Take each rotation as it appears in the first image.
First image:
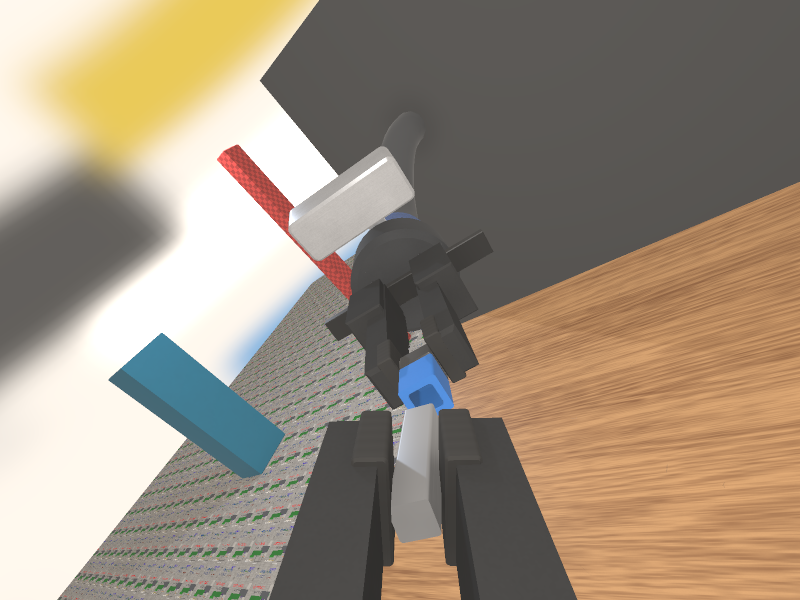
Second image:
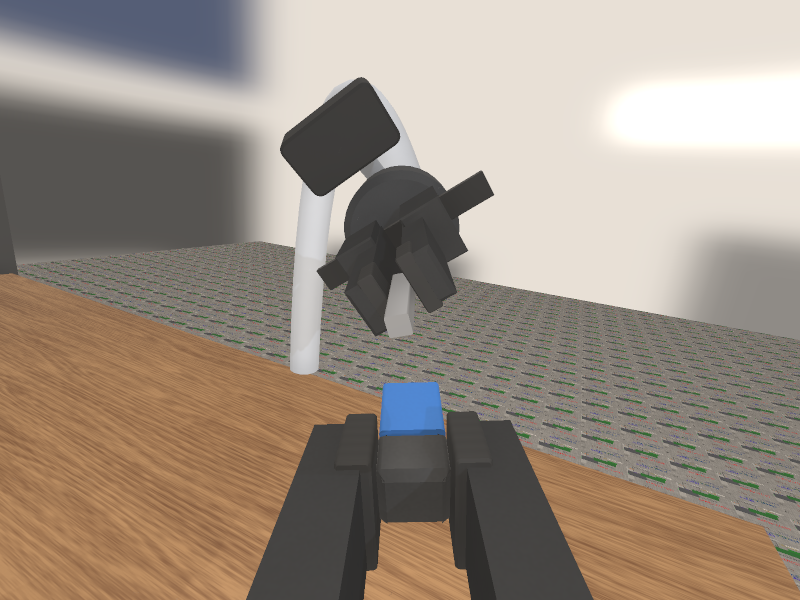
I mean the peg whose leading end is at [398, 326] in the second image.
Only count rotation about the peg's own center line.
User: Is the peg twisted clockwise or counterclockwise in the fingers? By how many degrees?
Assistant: counterclockwise, 17.7°
